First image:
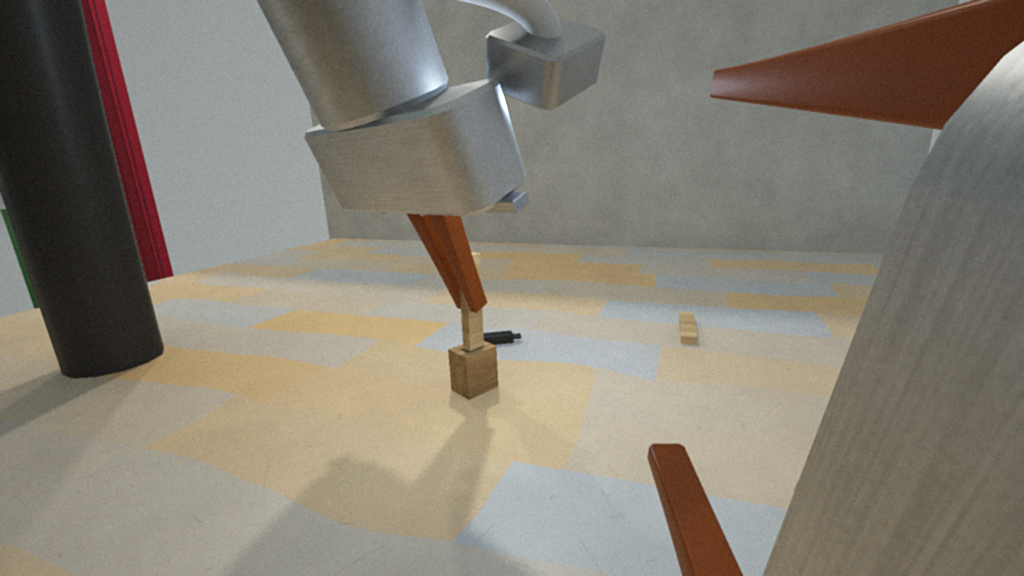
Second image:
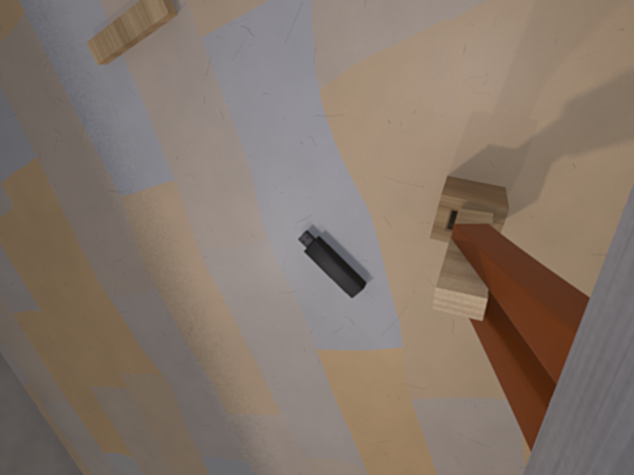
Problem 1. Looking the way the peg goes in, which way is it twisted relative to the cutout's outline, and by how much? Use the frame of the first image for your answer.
Counterclockwise, 6°

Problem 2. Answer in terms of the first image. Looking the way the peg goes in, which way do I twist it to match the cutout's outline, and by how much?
Clockwise, 6°

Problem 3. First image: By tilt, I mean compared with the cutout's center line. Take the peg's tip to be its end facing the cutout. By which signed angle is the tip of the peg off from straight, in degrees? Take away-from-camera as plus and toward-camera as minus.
-2°

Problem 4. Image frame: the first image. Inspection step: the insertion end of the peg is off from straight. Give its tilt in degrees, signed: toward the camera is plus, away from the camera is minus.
2°

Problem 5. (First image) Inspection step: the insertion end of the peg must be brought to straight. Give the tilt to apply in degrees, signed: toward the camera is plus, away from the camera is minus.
-2°

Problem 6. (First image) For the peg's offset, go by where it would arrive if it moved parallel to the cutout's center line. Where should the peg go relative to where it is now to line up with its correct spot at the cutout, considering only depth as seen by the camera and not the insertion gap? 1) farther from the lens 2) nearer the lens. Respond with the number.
1

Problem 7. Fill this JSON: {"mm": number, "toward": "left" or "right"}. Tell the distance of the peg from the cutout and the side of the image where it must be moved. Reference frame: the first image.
{"mm": 0.9, "toward": "left"}

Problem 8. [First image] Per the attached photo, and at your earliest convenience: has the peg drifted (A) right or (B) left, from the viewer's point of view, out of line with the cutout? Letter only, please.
A

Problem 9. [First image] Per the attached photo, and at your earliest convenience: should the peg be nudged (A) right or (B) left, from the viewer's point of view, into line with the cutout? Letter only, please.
B
